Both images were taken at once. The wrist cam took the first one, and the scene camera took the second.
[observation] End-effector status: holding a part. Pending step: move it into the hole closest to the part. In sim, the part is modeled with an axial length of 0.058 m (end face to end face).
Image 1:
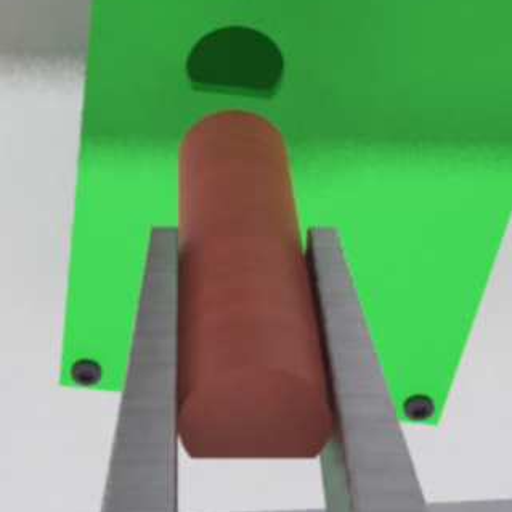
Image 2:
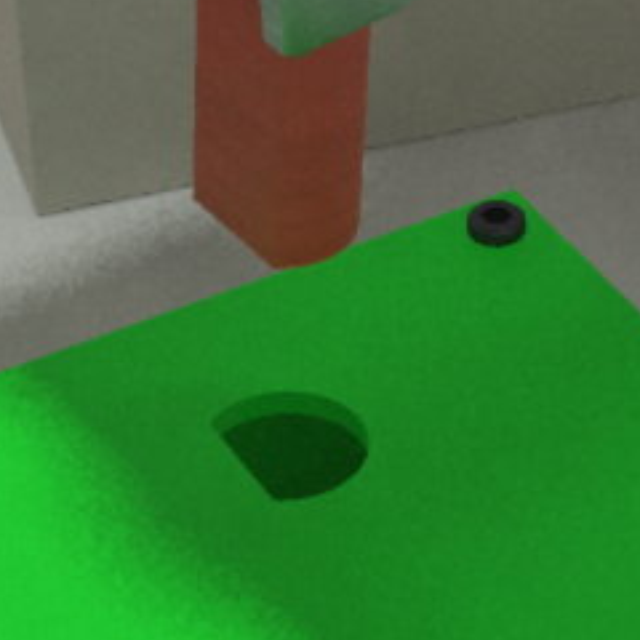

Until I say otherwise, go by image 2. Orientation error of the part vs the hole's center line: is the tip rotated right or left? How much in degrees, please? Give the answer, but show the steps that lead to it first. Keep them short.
Tip at [273, 217]
10 mm back along its center line: [276, 131]
If it were straight, that would be at [269, 132]
The difference has a component of 7.5 px right
At about 10.63 px/mm, that's 7.5 / 10.63 = 0.7 mm
Its rear end leans asin(0.7 / 10) = 4° that way, so its tip points left
Final answer: 4 degrees left

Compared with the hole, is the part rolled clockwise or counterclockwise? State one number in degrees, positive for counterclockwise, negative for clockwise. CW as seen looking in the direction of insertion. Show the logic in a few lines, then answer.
Across its tip, its midline runs from [217, 239] to [328, 196]
Matched to the hole, that would run from [212, 235] to [332, 200]
So it's rolled about 7° counterclockwise
Final answer: +7

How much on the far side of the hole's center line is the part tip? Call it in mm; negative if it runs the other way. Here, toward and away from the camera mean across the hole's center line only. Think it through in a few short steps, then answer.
Image 2: tip at [273, 217], hole at [284, 444]
Image 1: tip at [232, 158], hole at [235, 70]
Let g be the gap along the axis, d the offset away from image 2's camera, and s the offset to the right in image 2
s ≈ 0.0 mm
In image 2 it looks 21.8 mm out along the axis: 0.76 g + 0.64 d = 21.8
In image 1 it looks 13.2 mm out along the axis: 0.49 g - 0.51 d - 0.7 s = 13.2
Solving: g = 27.9 mm, d = 0.9 mm
Final answer: +0.9

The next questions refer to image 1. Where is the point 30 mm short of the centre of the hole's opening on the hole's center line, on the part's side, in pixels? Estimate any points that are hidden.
[238, 169]

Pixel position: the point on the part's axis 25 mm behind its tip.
[240, 253]

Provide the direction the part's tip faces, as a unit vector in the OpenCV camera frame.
[0.00, -0.49, 0.87]

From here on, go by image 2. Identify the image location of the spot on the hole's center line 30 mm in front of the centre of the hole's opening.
[272, 204]

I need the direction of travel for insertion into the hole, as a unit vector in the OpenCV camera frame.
[0.04, 0.77, 0.64]

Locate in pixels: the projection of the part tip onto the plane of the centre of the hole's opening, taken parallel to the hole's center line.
[284, 438]

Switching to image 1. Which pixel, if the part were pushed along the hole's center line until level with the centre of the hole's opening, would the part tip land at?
[230, 67]

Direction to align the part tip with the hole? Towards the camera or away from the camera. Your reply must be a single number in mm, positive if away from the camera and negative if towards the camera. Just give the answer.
+0.5
